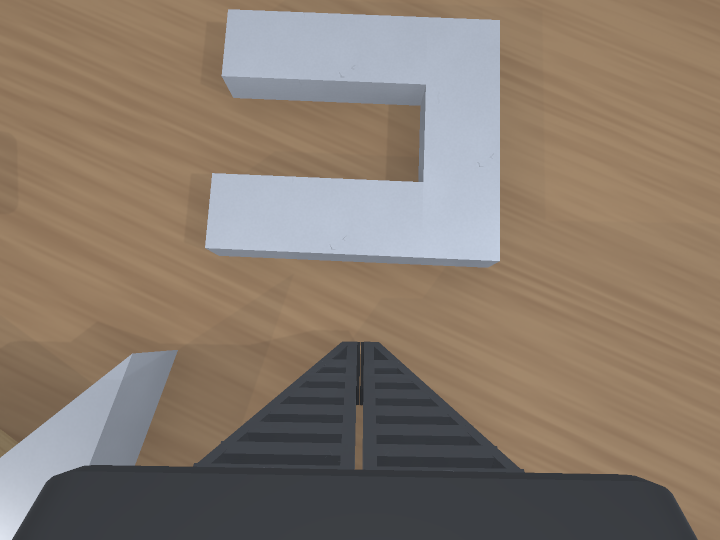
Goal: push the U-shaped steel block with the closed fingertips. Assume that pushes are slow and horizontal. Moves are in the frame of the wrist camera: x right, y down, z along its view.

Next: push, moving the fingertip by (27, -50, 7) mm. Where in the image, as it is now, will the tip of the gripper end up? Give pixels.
(440, 197)

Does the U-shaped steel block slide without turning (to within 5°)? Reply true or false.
false

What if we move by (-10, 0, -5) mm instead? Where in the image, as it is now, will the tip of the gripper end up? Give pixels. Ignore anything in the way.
(326, 353)

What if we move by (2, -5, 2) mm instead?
(365, 333)

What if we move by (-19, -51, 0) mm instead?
(300, 191)

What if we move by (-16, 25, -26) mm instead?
(298, 465)

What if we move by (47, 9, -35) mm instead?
(556, 412)

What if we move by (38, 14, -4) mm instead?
(482, 398)
